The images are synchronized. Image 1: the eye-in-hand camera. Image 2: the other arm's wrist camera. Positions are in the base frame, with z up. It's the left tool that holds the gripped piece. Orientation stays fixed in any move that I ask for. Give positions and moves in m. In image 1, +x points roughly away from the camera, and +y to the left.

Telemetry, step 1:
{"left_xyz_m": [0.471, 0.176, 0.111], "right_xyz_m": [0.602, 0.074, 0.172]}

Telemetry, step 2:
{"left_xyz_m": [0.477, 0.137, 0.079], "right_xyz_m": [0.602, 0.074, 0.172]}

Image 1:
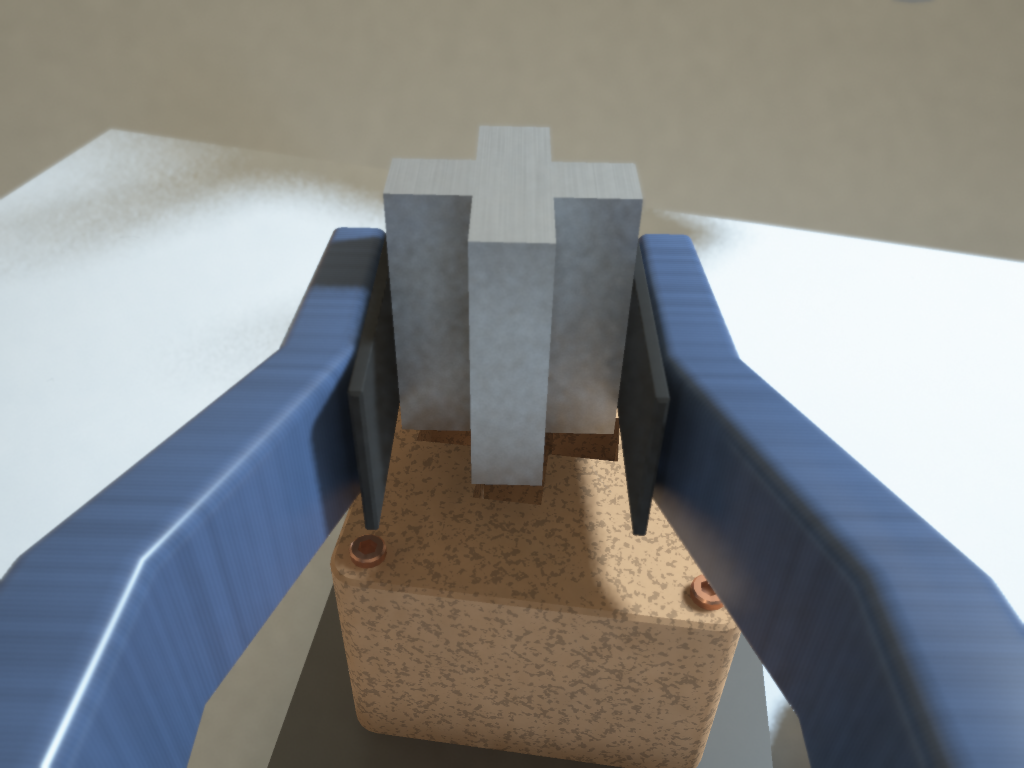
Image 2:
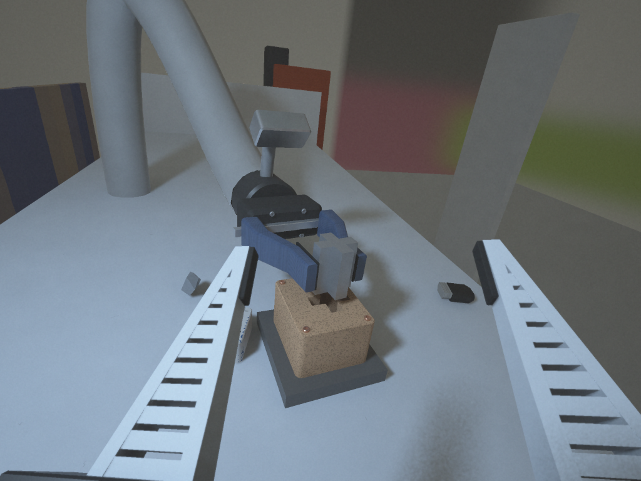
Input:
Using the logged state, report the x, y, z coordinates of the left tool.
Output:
[0.477, 0.137, 0.079]

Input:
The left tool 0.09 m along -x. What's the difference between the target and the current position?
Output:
[-0.090, 0.000, 0.000]

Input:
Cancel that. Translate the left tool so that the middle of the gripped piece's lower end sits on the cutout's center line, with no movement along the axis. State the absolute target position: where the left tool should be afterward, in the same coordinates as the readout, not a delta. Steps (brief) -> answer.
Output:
Now at [0.477, 0.137, 0.079]
Move by [0.004, -0.002, 0.000]
x: 0.477 + 0.004 = 0.481
y: 0.137 - 0.002 = 0.135
z: 0.079 + 0.000 = 0.079
Final answer: [0.481, 0.135, 0.079]
